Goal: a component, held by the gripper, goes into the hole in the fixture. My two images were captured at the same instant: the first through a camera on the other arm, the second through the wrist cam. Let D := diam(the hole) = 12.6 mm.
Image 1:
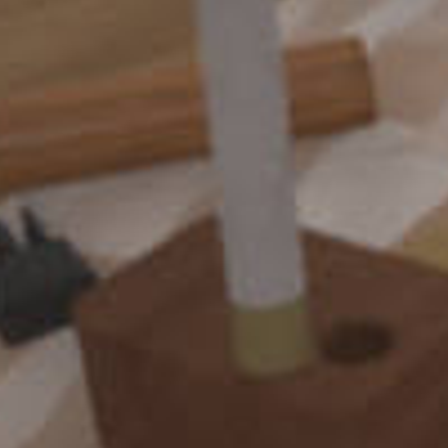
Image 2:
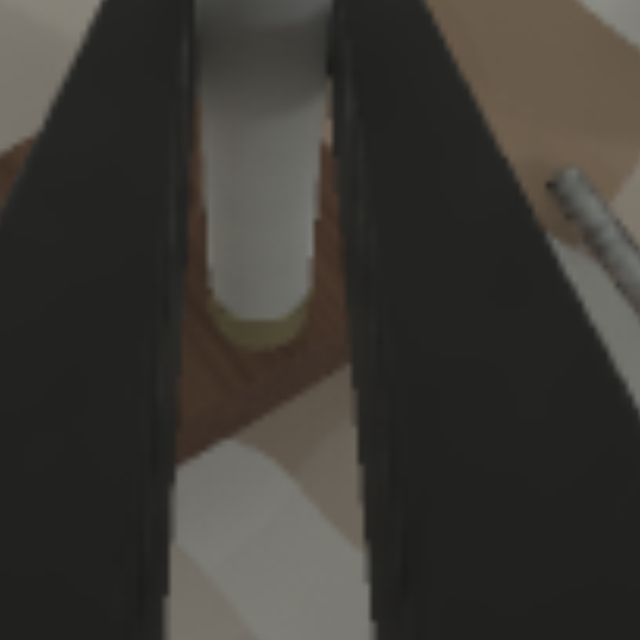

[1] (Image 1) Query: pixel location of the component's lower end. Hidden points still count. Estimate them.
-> (274, 359)

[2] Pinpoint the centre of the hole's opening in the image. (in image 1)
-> (353, 339)

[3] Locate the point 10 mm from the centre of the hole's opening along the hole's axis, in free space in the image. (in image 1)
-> (345, 284)

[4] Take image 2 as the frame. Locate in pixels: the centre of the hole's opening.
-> (259, 212)

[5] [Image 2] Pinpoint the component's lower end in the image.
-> (259, 308)

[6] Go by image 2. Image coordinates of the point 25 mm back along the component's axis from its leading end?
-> (260, 239)

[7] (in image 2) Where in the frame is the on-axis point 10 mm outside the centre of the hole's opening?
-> (261, 187)

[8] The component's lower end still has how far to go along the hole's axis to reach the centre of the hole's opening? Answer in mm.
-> 0 mm

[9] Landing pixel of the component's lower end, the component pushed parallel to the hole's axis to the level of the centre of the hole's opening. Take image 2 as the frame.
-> (259, 309)

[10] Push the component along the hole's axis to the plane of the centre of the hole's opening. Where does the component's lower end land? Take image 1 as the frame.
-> (274, 362)

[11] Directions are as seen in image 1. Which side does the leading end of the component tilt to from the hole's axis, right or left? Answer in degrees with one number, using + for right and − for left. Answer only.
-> -2

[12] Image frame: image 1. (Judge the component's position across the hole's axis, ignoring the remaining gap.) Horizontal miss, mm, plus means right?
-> -13 mm

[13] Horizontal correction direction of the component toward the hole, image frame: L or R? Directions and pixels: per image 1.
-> R

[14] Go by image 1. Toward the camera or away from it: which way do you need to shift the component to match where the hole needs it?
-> Away

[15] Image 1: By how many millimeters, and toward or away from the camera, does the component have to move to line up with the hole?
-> 3 mm away from the camera.

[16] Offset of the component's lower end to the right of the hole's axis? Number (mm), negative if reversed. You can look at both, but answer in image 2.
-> 1
